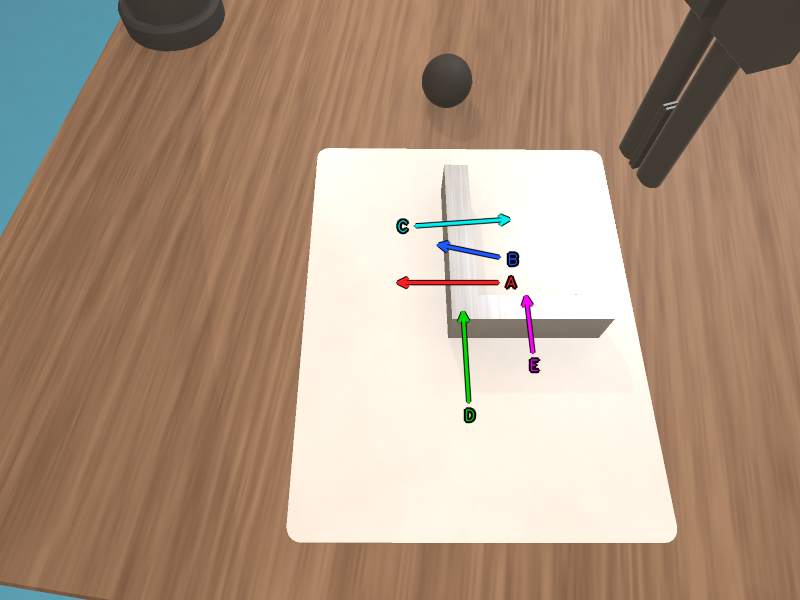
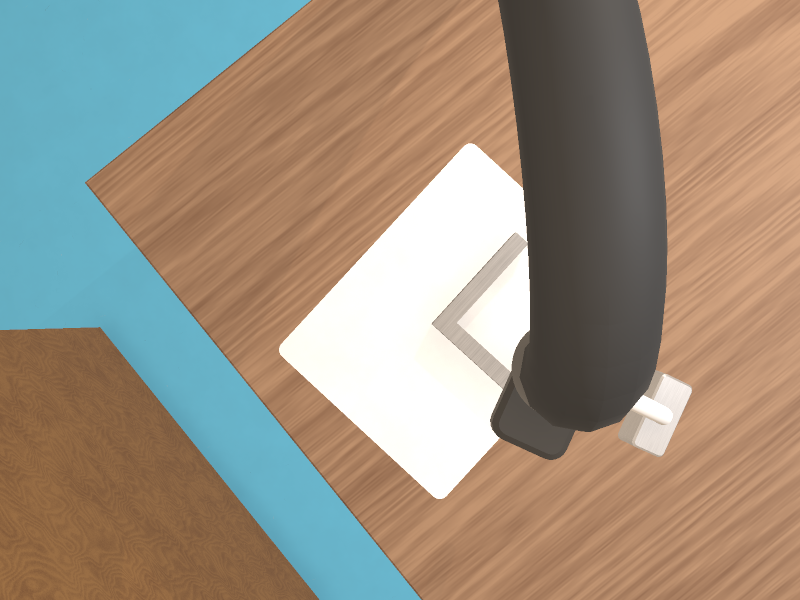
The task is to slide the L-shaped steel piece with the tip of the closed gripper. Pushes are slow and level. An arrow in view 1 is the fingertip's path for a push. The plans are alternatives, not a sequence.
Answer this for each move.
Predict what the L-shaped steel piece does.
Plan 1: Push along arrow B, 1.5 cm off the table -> It slides, and turns counterclockwise by about 15° (seen from above).
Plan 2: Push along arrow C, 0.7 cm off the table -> It slides, and turns clockwise by about 35° (seen from above).
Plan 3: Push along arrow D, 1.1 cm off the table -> It slides, and turns clockwise by about 15° (seen from above).
